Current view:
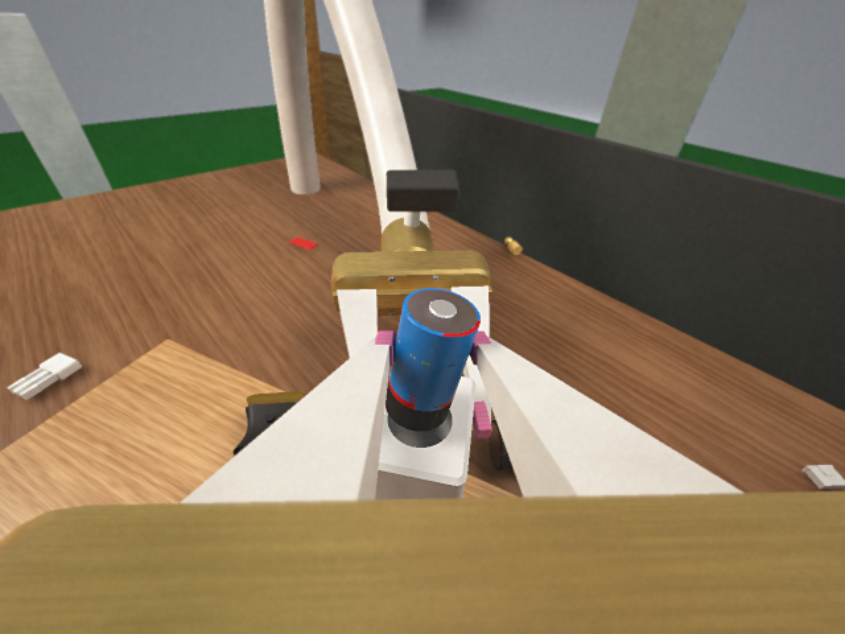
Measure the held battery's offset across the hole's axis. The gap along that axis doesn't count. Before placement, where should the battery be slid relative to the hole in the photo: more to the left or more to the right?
It should be slid more to the right.
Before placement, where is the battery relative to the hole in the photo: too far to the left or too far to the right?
It's too far to the left.
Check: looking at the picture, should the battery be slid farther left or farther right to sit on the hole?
Farther right
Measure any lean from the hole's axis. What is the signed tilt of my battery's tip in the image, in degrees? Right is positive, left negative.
-7°
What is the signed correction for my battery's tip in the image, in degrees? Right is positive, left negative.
7°
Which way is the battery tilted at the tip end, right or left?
Left
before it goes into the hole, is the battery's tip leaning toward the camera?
yes
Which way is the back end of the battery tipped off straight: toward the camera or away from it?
The back end is tipped away from the camera.
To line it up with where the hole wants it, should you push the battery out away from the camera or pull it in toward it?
Pull in
